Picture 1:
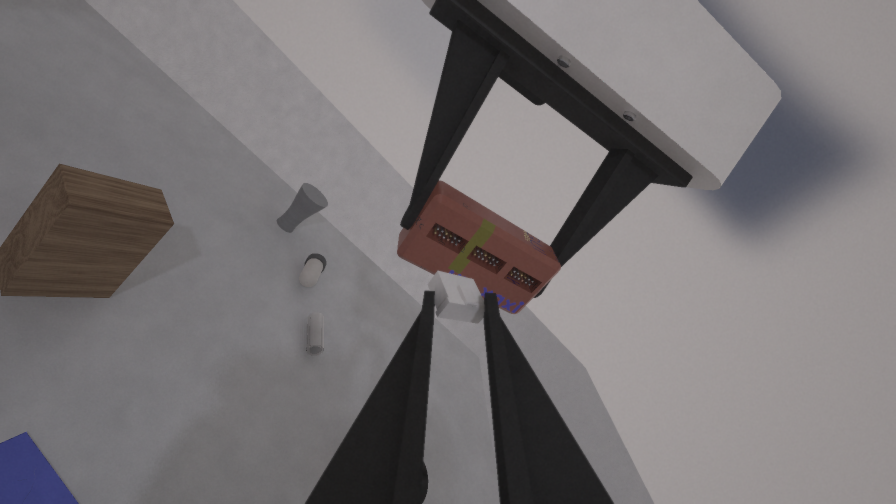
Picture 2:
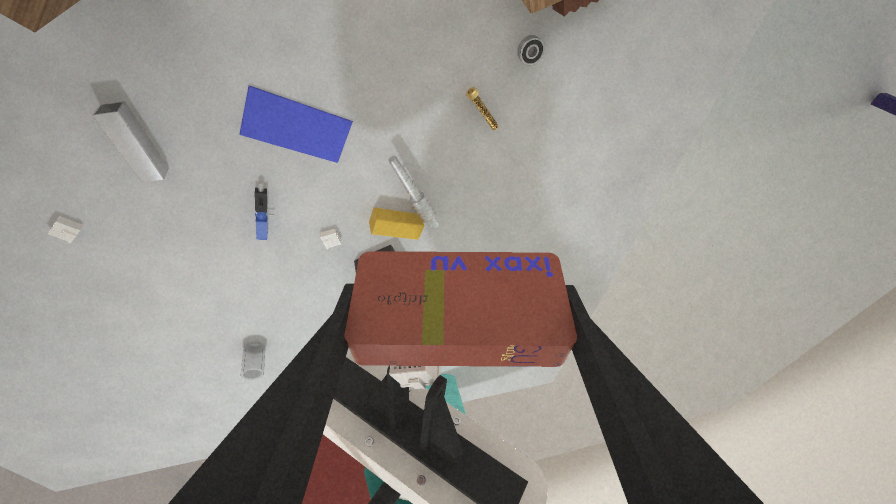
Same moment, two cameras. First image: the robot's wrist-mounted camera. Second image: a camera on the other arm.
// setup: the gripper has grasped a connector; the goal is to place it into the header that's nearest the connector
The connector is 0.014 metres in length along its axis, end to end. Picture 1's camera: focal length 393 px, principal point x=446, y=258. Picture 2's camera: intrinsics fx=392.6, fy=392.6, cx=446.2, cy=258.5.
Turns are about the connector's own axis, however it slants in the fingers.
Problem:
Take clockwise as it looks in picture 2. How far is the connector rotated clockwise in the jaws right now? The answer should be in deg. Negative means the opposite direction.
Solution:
-31.9
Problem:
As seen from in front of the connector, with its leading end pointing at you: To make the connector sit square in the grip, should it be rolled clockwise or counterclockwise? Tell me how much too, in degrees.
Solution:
31.9 degrees clockwise
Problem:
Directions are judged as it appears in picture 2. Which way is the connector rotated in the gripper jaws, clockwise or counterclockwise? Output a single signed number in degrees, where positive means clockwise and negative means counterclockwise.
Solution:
-31.9
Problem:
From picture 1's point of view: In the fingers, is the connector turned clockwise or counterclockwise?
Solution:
clockwise
